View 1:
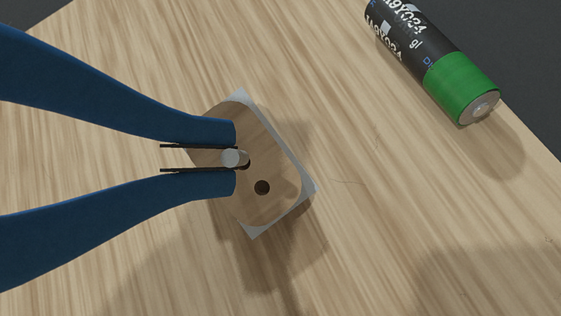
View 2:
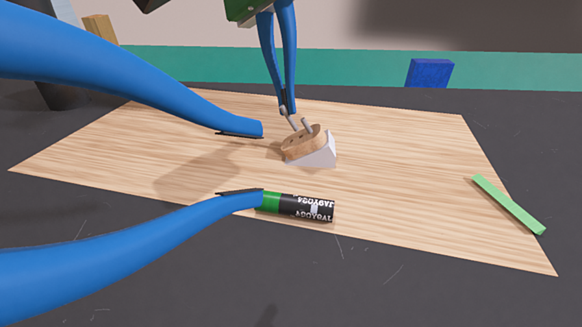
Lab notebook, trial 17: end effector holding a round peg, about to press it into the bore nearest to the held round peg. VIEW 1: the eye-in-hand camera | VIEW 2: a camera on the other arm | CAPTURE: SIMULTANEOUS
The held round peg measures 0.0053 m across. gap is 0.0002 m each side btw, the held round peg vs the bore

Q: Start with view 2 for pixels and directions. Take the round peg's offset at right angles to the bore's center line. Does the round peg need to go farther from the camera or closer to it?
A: Farther from the camera, by 1.7 mm.
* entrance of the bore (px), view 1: (242, 162)
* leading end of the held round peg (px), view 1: (241, 158)
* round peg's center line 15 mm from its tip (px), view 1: (236, 158)
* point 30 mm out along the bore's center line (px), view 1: (231, 163)
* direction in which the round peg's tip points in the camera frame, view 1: [0.02, 0.00, 1.00]
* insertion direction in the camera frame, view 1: [0.02, 0.00, 1.00]
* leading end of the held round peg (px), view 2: (296, 130)
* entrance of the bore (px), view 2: (300, 136)
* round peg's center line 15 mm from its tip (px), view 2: (289, 118)
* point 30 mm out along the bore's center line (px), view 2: (285, 113)
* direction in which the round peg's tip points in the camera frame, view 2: [0.51, 0.71, 0.48]
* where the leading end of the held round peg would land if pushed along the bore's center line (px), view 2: (301, 137)
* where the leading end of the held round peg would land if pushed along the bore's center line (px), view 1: (244, 158)

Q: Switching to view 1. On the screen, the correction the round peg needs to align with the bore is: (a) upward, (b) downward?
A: (b) downward

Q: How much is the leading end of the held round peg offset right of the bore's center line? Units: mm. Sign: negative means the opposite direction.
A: 0.6

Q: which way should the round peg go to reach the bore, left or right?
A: left
